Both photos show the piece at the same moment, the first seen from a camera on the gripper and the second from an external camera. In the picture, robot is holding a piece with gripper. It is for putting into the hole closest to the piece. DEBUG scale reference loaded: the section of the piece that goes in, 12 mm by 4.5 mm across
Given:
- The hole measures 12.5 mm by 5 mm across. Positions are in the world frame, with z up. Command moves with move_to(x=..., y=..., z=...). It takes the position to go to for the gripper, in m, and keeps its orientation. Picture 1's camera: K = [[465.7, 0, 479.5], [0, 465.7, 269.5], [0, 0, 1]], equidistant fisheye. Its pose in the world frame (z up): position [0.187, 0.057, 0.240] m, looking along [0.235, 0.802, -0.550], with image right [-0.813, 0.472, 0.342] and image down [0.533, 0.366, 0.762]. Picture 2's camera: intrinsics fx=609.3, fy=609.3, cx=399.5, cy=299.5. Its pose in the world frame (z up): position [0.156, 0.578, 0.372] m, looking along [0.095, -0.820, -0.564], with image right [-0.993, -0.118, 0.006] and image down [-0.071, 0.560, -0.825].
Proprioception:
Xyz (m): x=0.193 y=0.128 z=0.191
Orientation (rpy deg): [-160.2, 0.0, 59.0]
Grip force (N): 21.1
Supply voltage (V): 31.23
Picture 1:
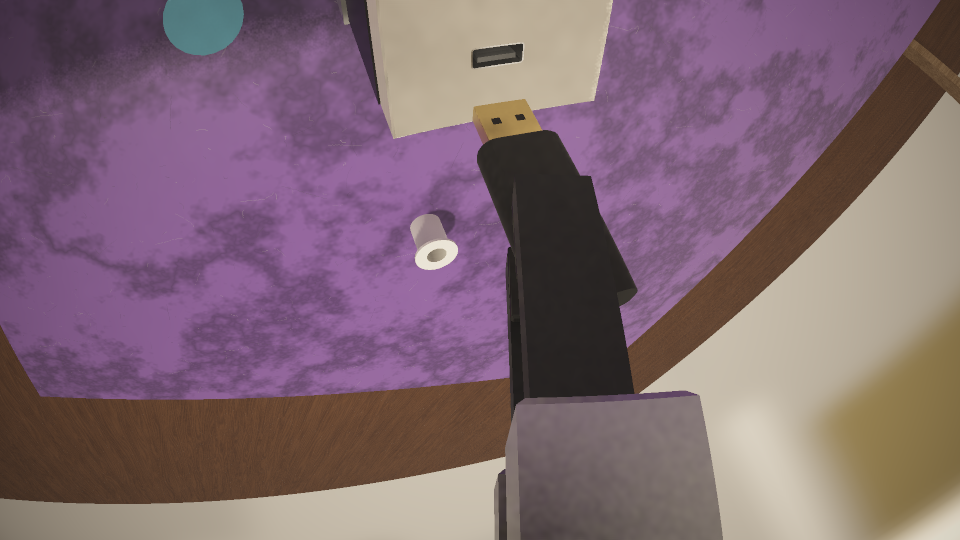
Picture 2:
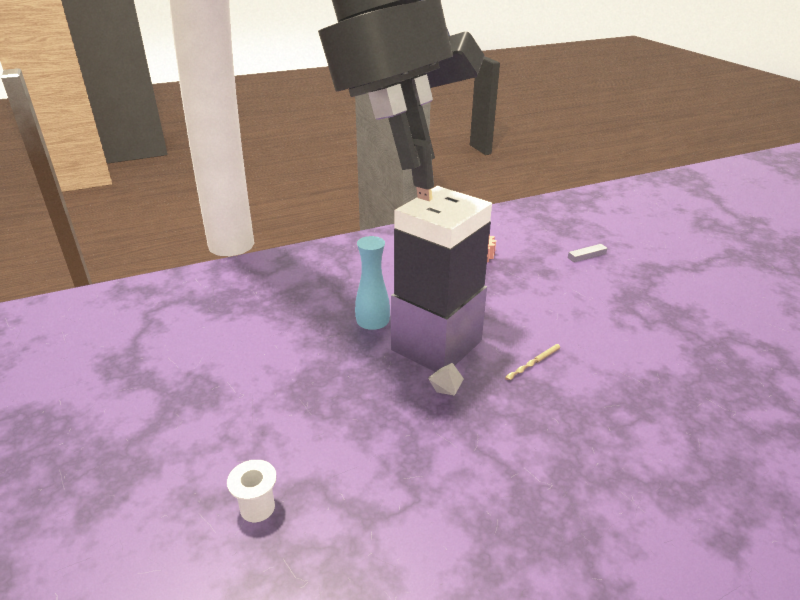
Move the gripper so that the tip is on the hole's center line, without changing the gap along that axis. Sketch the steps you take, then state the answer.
Now at x=0.193 y=0.128 z=0.191
Move by x=-0.007 y=-0.004 z=0.000
x: 0.193 - 0.007 = 0.186
y: 0.128 - 0.004 = 0.124
z: 0.191 + 0.000 = 0.191
Answer: move_to(x=0.186, y=0.124, z=0.191)
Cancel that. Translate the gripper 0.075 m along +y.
move_to(x=0.193, y=0.203, z=0.191)
